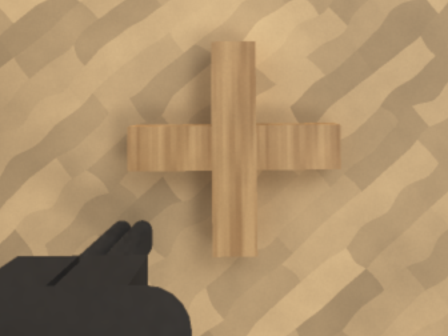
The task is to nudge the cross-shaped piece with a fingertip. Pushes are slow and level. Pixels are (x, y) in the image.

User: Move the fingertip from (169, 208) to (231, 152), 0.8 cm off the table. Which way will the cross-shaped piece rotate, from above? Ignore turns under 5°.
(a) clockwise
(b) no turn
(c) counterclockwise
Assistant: b
